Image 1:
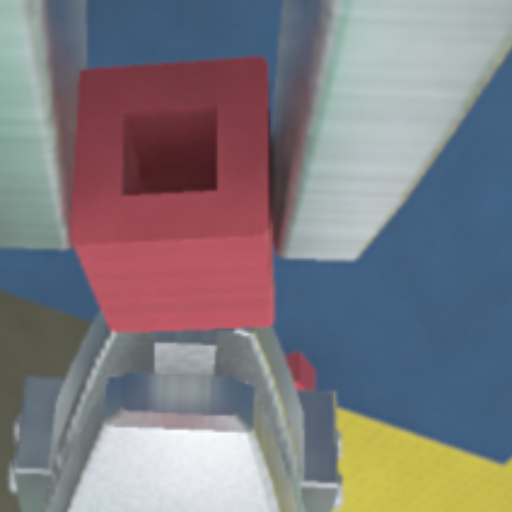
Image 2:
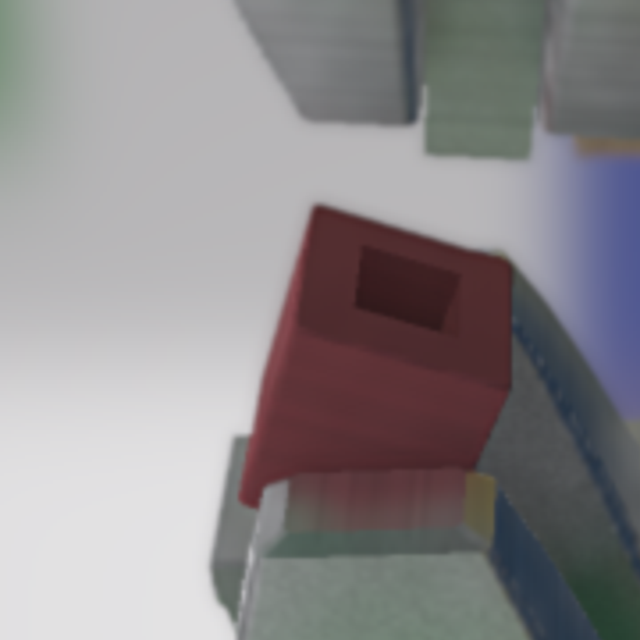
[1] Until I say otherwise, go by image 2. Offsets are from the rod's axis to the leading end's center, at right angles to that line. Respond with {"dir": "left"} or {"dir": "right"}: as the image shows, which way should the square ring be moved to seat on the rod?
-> {"dir": "right"}

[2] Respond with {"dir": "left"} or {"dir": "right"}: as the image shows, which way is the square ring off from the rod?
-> {"dir": "left"}

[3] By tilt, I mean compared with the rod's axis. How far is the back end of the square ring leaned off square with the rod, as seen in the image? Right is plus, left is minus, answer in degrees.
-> -17°

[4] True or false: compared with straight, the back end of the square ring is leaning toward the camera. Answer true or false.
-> true

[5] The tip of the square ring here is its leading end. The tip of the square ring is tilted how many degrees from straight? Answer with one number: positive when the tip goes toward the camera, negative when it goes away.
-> -7°

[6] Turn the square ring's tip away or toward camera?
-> toward
